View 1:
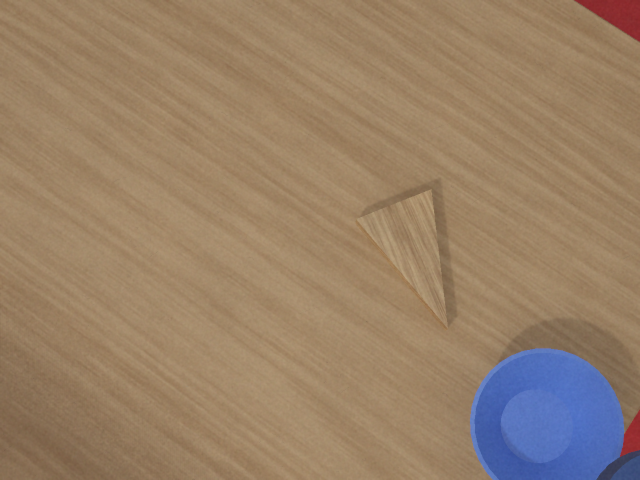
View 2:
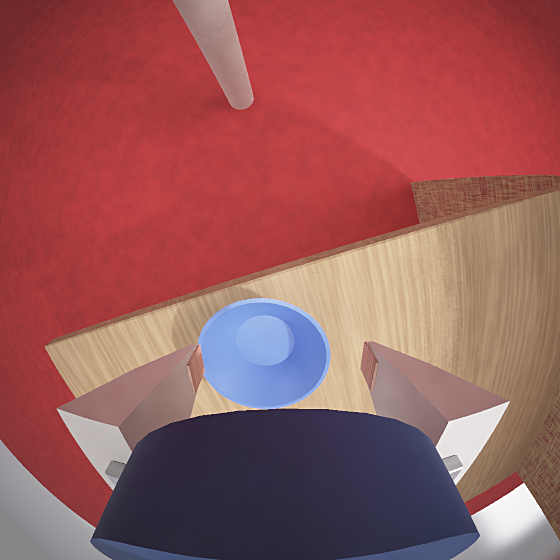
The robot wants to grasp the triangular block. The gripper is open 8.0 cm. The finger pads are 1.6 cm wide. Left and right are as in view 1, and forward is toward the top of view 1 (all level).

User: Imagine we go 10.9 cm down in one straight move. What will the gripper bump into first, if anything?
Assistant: The bowl
